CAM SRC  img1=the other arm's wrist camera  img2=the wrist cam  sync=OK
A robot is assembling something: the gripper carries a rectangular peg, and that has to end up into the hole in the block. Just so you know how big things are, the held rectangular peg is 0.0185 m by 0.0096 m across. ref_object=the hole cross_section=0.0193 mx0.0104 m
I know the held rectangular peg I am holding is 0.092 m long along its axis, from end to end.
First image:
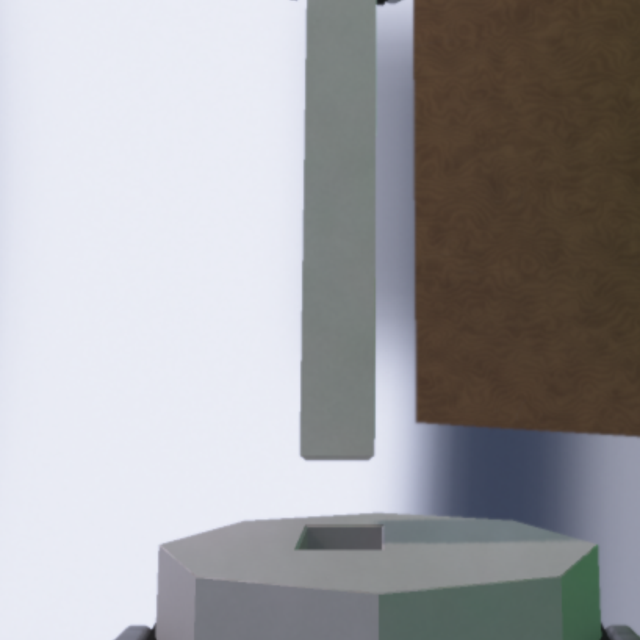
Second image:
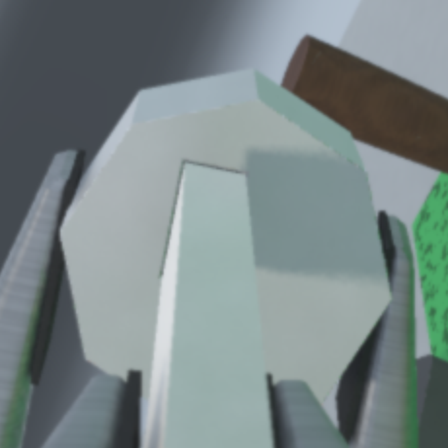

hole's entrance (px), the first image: (342, 536)
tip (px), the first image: (339, 455)
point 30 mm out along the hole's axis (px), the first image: (343, 306)
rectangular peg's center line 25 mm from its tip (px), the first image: (341, 271)
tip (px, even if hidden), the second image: (203, 226)
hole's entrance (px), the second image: (203, 225)
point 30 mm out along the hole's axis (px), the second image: (202, 294)
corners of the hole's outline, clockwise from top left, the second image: (184, 160), (246, 173), (223, 289), (161, 277)
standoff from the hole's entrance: 10 mm
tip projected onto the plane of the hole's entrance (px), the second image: (204, 206)
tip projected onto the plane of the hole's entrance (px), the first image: (339, 532)

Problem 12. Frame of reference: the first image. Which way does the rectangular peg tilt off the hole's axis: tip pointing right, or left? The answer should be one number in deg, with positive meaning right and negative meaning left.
-0.1

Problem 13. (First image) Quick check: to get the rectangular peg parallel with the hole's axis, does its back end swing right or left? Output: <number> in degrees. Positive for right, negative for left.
-0.1

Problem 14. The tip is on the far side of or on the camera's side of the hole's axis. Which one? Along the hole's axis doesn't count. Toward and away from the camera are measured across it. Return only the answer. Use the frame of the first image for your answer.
far side

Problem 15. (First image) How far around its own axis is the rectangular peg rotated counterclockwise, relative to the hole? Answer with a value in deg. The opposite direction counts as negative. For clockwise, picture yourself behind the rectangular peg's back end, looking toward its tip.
0.0

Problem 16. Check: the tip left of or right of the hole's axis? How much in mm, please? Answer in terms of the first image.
0 mm

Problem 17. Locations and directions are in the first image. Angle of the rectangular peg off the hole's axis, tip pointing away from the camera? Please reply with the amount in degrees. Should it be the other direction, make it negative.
-0.5
